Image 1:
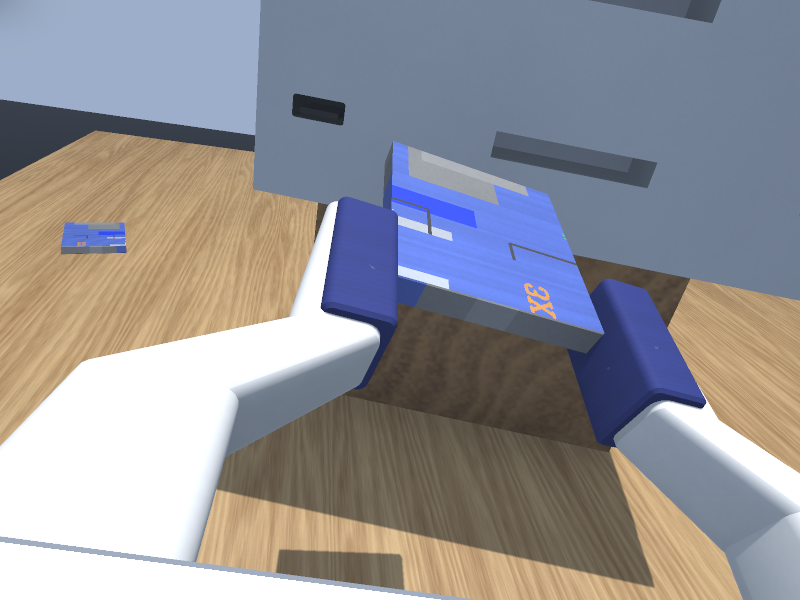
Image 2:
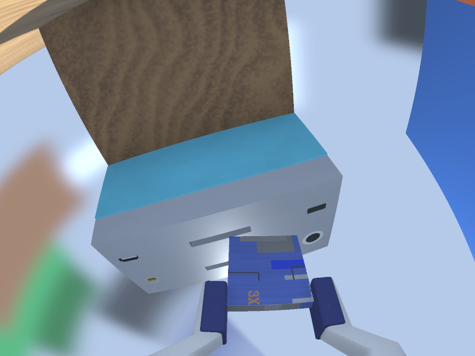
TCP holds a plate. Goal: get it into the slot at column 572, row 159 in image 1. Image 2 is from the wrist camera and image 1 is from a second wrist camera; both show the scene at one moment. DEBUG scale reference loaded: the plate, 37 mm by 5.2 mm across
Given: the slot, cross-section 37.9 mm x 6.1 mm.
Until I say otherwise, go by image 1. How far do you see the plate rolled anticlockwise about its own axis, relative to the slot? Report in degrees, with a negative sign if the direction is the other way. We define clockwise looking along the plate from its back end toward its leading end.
-11

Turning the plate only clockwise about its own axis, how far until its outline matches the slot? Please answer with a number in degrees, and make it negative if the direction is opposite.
-11

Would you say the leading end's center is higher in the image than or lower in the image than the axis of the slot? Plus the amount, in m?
0.002 m lower

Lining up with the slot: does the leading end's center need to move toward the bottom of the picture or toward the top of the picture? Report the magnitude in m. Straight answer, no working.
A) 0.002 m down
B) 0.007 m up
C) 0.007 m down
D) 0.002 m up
D

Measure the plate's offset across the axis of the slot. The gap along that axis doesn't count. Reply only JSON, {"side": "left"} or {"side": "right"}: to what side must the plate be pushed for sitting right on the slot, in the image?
{"side": "right"}

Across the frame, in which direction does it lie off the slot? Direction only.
left

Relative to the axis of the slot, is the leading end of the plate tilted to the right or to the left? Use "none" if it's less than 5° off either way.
left

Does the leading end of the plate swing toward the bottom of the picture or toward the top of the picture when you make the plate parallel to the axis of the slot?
down

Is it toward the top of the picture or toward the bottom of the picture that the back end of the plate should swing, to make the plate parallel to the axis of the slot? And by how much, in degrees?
16° up

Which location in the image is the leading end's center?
x=468, y=178

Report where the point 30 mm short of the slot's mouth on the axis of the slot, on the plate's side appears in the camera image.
x=601, y=191

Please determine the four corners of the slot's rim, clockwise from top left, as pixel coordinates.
x=496, y=131, x=657, y=162, x=647, y=188, x=490, y=157

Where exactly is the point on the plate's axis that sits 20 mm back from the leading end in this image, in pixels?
x=478, y=230

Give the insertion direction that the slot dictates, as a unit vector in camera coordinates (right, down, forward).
[0.12, -0.43, 0.89]

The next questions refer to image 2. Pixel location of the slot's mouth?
x=220, y=237

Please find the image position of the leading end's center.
x=263, y=239

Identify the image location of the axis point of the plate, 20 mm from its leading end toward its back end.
x=266, y=267

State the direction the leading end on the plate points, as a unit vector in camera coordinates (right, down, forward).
[0.00, -0.49, 0.87]

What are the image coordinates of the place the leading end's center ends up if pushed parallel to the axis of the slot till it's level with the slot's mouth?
x=257, y=220

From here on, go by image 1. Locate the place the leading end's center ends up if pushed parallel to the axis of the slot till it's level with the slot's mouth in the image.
x=468, y=166

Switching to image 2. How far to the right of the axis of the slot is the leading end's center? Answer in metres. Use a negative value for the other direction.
0.023

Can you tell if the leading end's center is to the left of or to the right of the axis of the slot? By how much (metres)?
0.023 m right
